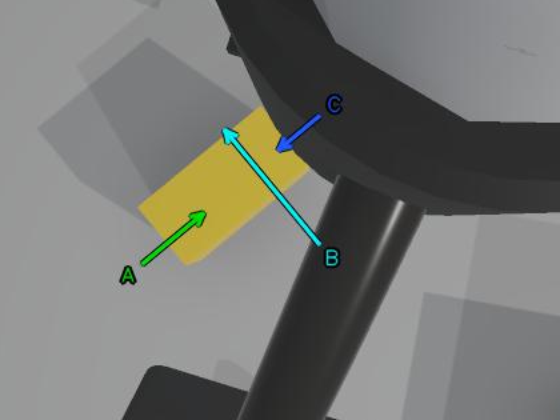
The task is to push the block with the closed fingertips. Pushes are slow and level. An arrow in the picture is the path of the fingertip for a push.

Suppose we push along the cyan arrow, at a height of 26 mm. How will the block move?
It slides, and turns counterclockwise by about 60° (seen from above).
